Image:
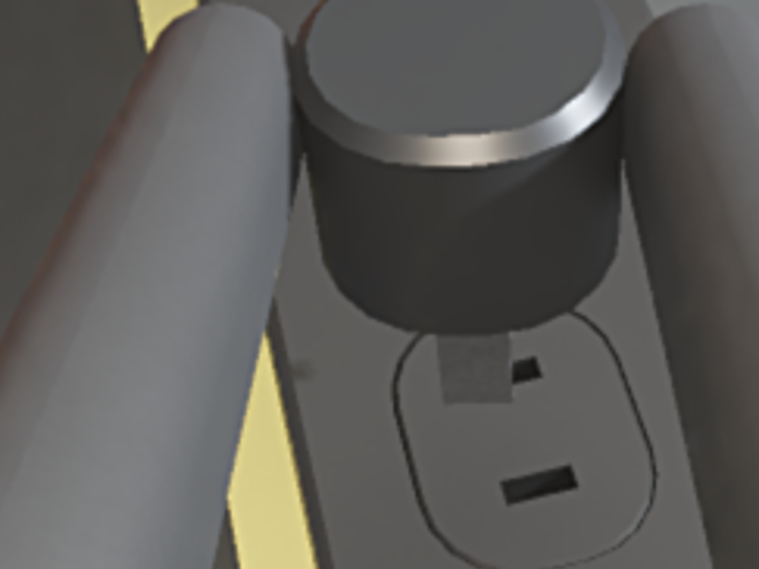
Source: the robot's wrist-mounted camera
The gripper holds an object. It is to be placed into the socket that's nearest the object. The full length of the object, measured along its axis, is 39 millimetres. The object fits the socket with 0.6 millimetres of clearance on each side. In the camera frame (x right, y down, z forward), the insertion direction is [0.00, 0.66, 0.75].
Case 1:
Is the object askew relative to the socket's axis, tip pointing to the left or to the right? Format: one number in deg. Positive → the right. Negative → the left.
3
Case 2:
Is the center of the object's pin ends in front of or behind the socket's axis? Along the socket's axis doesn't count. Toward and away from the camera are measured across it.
In front
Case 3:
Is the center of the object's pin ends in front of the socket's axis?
Yes
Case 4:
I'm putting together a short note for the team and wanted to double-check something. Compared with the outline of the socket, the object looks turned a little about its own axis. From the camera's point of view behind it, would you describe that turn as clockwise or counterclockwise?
Clockwise
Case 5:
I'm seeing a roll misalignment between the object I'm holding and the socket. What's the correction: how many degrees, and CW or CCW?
15° CCW
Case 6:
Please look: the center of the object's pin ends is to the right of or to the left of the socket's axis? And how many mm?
Left, 4.5 mm
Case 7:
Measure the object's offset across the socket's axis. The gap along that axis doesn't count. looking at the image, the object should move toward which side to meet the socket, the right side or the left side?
the right side
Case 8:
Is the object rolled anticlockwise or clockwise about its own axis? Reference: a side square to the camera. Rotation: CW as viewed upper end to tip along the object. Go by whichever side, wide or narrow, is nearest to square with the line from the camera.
Clockwise
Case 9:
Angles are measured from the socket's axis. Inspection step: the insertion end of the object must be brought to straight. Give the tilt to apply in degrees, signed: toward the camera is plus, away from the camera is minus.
-4°
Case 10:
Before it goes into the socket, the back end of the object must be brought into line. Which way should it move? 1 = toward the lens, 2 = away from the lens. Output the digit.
1
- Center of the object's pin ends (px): [477, 340]
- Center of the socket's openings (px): [521, 428]
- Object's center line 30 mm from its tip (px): [461, 118]
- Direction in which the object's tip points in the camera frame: [0.05, 0.71, 0.70]
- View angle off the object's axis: 36 degrees
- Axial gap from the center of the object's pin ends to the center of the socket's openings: 18.0 mm
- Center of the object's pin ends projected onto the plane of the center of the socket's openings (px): [476, 433]
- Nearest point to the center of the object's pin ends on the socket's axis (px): [526, 334]
